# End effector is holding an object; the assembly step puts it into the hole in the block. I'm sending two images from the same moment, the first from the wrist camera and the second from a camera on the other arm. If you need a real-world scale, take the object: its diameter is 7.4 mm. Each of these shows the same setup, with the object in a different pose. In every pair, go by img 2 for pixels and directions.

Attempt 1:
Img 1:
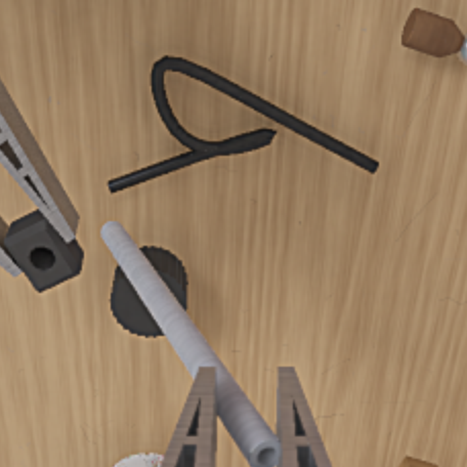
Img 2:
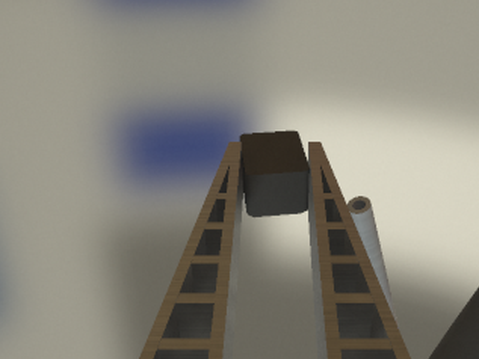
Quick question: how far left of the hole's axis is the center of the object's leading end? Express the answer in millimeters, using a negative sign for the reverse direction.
-25.2
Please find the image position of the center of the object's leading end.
(359, 204)
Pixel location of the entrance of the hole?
(274, 197)

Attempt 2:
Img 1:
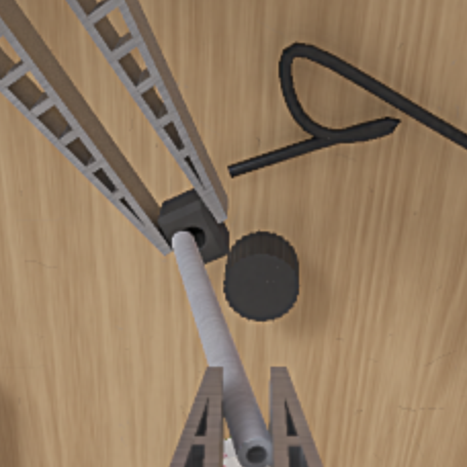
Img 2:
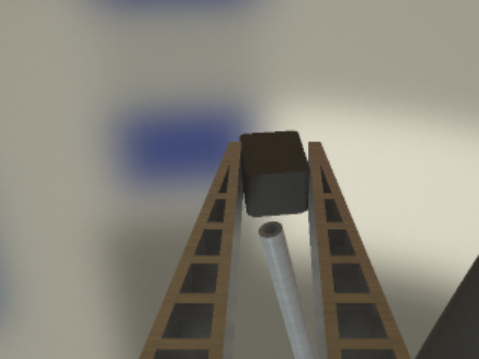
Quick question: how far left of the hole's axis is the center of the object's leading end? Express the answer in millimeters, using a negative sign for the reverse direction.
1.1
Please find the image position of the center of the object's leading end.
(270, 229)
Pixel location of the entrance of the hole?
(274, 197)

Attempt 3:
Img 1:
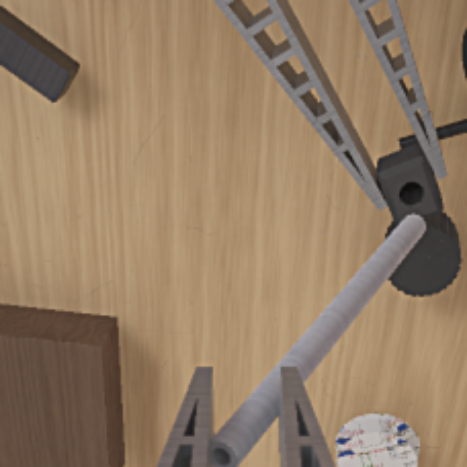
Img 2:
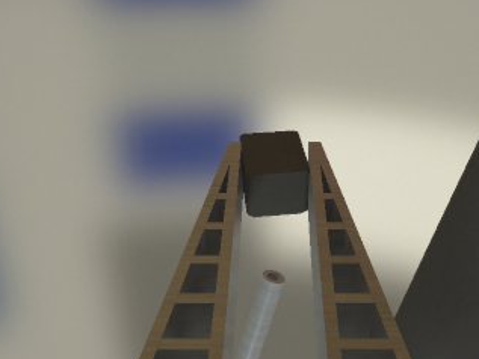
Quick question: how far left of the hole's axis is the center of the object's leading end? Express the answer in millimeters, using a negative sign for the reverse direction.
0.1
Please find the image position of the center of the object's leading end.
(273, 276)
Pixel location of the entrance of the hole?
(274, 197)

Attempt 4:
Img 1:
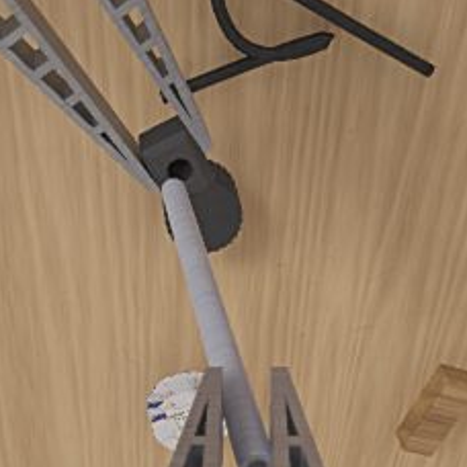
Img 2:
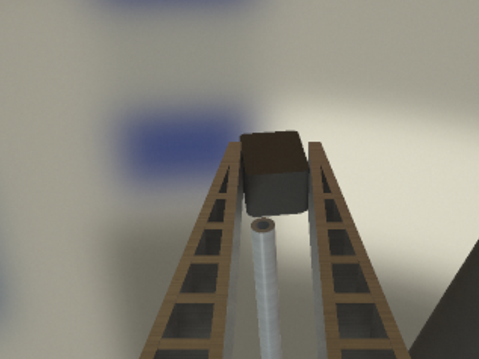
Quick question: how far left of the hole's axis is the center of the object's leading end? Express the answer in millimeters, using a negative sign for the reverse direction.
3.4
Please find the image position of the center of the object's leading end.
(262, 225)
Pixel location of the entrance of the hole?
(274, 197)

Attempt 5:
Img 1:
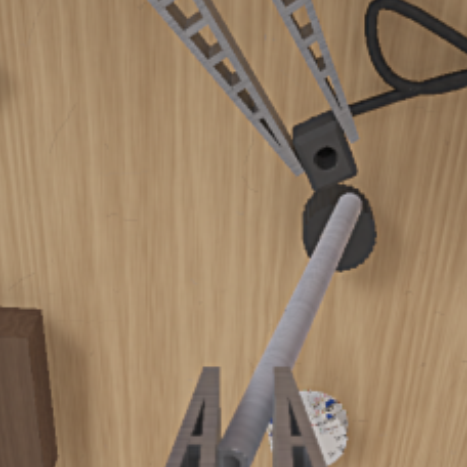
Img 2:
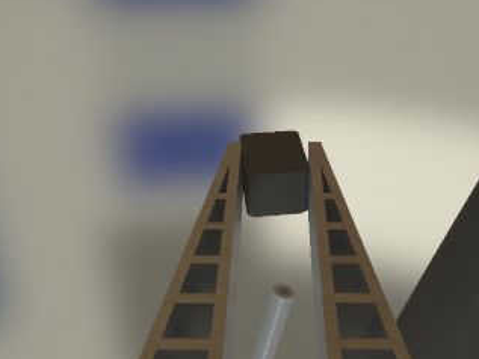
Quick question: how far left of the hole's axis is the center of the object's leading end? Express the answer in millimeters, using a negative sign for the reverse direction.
-3.2
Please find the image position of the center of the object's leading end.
(283, 291)
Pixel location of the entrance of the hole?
(274, 197)

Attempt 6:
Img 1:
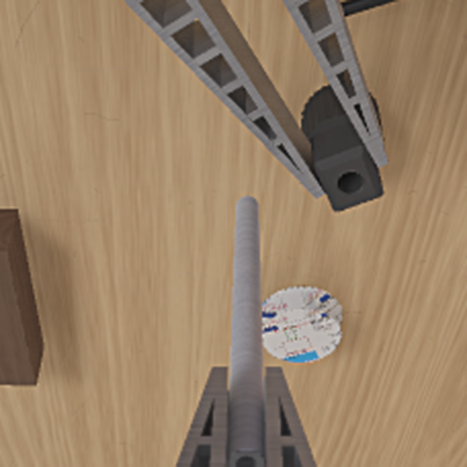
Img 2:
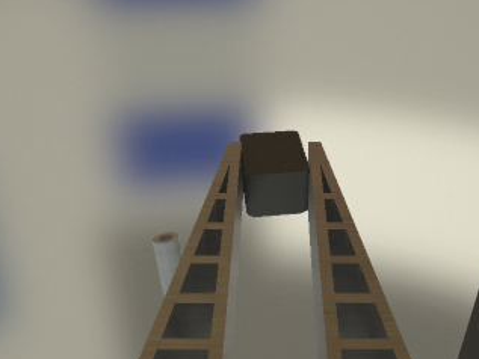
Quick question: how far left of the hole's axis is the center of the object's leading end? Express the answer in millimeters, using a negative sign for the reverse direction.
31.6
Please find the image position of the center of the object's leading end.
(165, 237)
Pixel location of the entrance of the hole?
(274, 197)
